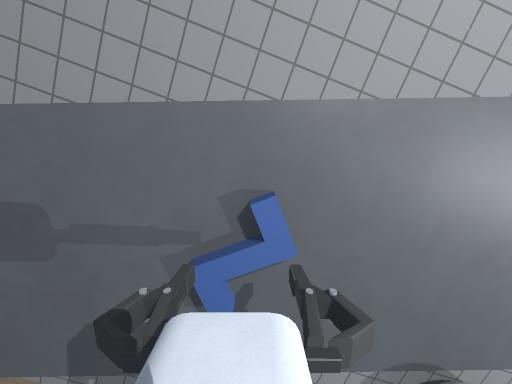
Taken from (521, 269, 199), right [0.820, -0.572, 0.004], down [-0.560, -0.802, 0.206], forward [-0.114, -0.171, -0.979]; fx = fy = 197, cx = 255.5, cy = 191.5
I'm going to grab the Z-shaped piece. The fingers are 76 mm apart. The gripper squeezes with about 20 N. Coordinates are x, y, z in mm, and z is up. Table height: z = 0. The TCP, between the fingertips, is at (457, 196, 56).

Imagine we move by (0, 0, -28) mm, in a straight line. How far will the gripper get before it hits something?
All the way

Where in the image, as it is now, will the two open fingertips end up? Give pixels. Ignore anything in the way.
(203, 254) and (284, 254)

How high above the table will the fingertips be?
28 mm
